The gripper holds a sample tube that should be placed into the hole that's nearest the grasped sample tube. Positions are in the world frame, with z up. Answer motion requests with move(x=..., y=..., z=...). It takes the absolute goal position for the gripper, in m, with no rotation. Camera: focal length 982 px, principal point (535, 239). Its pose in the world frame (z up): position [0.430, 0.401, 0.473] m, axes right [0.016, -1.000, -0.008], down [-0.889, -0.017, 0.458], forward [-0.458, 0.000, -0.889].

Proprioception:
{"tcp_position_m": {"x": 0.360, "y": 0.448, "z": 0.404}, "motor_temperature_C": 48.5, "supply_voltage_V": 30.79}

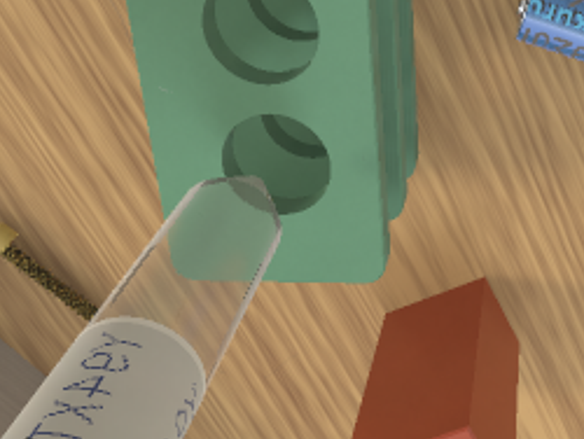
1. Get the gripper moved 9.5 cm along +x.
move(x=0.455, y=0.448, z=0.404)

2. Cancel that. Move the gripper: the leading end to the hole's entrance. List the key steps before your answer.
Now at {"x": 0.360, "y": 0.448, "z": 0.404}
Move by {"x": -0.001, "y": -0.001, "z": -0.011}
x: 0.360 - 0.001 = 0.359
y: 0.448 - 0.001 = 0.447
z: 0.404 - 0.011 = 0.393
Answer: move(x=0.359, y=0.447, z=0.393)
